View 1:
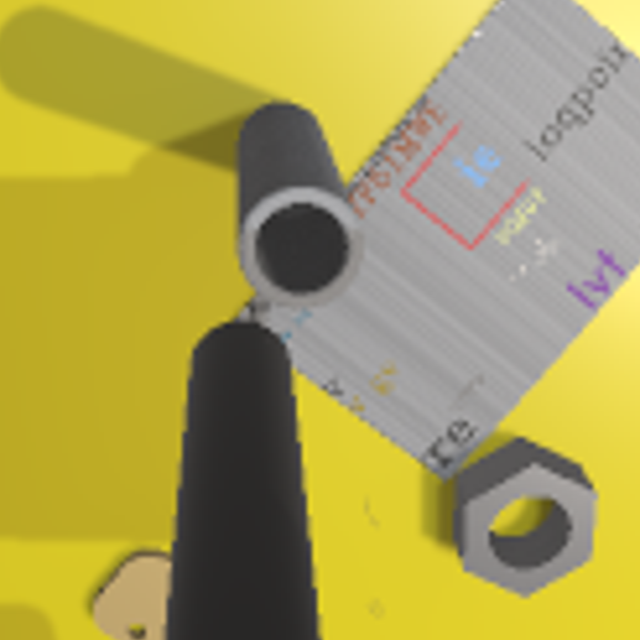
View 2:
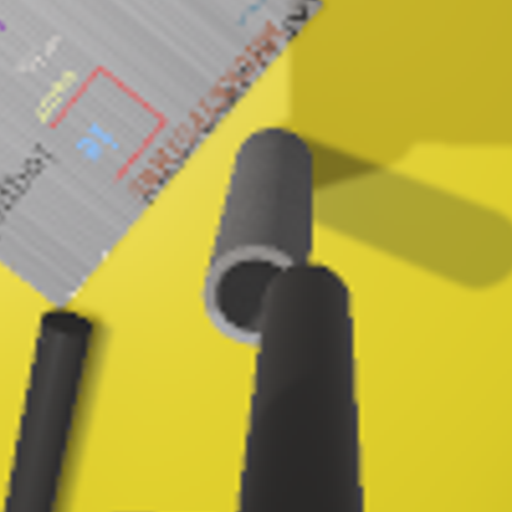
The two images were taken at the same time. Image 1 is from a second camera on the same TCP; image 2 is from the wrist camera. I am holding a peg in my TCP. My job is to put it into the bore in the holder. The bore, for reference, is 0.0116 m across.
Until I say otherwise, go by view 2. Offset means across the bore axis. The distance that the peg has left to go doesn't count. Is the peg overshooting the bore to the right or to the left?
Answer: right

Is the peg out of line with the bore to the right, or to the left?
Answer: right

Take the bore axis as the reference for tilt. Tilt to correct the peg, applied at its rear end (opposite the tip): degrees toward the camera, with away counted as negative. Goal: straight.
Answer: -2°

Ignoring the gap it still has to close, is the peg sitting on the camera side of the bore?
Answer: Yes
